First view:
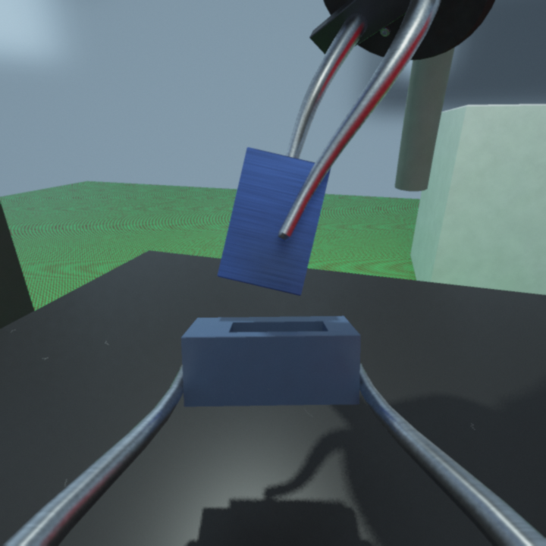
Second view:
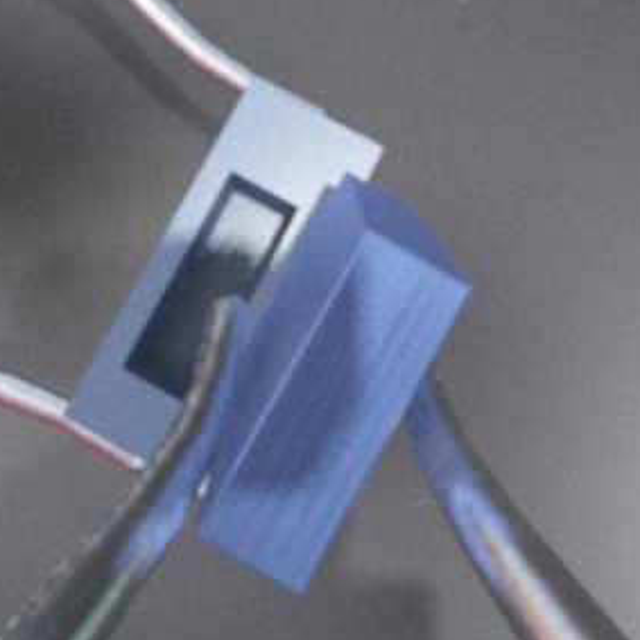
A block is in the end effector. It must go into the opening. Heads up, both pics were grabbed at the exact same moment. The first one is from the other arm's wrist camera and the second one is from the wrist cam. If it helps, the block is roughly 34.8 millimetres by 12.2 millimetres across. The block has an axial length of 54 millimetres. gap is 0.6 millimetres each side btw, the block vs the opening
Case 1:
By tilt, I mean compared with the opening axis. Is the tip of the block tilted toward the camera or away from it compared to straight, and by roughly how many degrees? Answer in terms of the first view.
Toward the camera, 5.6°

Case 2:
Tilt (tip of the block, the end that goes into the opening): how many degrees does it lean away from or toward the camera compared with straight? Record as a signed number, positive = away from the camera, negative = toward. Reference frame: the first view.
-5.6°

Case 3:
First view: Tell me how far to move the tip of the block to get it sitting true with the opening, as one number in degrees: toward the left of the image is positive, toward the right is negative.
-13.9°

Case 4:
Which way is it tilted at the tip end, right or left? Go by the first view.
left

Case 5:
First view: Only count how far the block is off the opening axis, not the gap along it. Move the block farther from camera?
No

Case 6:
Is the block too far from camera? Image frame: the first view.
Yes

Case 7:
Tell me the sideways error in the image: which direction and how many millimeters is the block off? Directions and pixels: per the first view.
Left, 7.2 mm

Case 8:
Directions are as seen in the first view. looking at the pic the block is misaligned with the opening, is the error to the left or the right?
to the left

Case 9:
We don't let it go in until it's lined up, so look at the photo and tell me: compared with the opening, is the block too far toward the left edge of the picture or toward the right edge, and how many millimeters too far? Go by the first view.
Toward the left edge, 7.2 mm
